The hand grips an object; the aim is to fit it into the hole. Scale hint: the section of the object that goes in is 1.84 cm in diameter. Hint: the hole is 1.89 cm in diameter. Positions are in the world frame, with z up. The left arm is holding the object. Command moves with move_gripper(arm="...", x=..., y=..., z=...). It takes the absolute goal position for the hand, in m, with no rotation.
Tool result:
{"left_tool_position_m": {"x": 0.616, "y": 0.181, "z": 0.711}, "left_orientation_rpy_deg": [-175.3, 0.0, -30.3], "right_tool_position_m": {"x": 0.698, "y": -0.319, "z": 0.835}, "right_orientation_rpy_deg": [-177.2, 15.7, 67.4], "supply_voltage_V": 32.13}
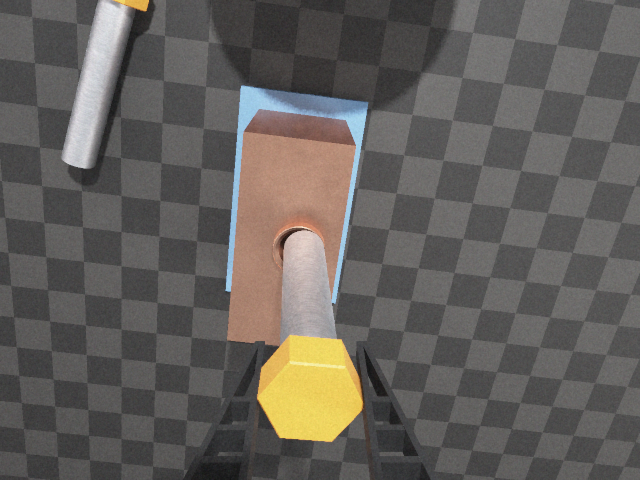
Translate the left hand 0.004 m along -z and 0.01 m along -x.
move_gripper(arm="left", x=0.606, y=0.181, z=0.707)
